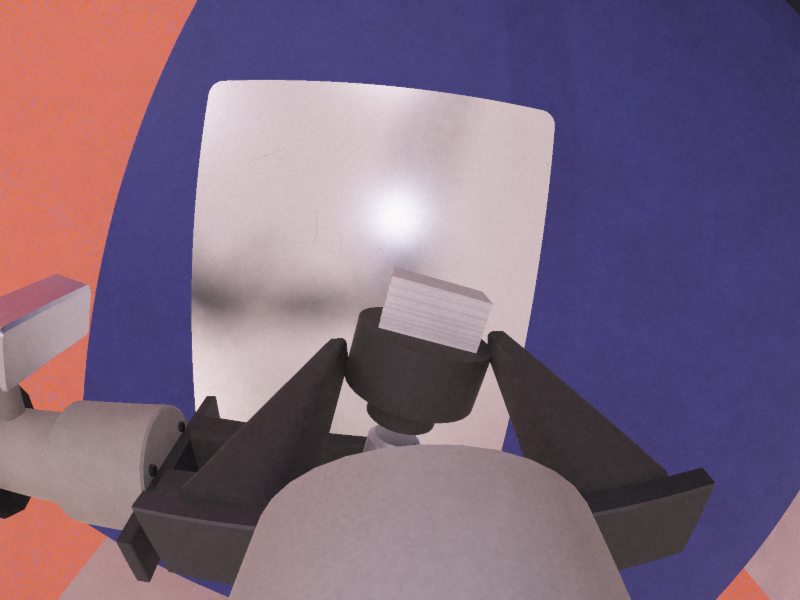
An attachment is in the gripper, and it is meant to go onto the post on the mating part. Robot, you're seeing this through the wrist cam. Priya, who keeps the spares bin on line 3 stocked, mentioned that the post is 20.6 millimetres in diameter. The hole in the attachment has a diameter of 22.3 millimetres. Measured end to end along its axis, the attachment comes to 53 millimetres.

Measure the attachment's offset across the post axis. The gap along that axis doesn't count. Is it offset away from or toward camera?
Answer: Away
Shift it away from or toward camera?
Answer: Toward
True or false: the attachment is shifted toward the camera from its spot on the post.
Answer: False
